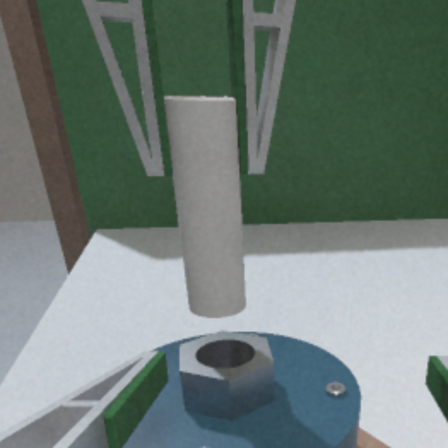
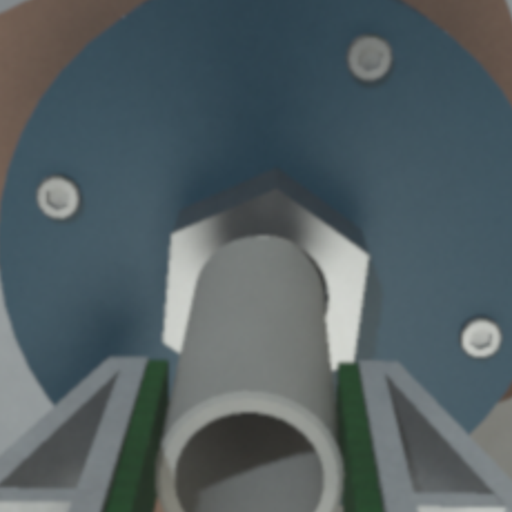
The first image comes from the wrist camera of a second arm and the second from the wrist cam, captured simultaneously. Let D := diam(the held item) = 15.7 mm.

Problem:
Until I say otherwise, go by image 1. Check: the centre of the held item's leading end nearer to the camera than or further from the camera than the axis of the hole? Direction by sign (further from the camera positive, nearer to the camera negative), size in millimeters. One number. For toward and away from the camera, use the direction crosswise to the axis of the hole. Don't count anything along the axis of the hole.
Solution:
+3.9
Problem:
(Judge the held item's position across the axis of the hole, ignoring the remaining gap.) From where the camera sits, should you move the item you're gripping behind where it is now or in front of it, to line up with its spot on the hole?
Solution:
In front
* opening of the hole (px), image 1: (225, 353)
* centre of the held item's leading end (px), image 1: (217, 305)
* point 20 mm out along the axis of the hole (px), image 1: (220, 287)
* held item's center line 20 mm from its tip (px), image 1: (211, 233)
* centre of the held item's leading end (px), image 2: (258, 300)
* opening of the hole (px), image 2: (264, 299)
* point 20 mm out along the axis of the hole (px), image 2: (262, 350)
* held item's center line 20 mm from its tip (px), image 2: (255, 356)
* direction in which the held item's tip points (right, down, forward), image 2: [0.00, -0.39, 0.92]
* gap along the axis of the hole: 13.1 mm
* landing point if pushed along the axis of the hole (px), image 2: (260, 270)
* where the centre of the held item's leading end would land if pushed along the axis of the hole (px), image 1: (221, 347)
